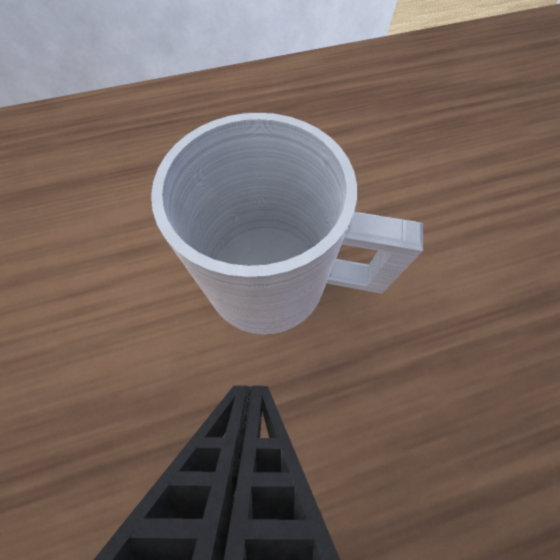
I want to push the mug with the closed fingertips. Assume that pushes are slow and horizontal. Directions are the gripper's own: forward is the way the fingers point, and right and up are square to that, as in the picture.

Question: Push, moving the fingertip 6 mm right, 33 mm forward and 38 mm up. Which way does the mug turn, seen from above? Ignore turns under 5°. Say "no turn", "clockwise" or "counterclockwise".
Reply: no turn

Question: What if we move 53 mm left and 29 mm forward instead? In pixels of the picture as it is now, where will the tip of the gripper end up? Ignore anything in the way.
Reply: (137, 344)

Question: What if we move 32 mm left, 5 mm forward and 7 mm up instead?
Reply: (159, 362)

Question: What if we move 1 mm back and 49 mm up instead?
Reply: (245, 248)

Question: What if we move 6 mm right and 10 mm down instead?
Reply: (269, 415)
